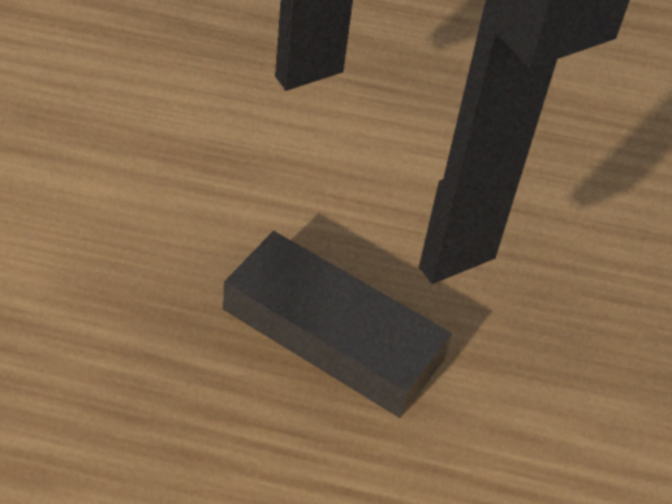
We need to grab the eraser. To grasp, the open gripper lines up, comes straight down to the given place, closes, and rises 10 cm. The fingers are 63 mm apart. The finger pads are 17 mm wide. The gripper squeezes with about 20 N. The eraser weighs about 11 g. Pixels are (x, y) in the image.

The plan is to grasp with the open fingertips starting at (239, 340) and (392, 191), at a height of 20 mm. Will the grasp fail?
Yes
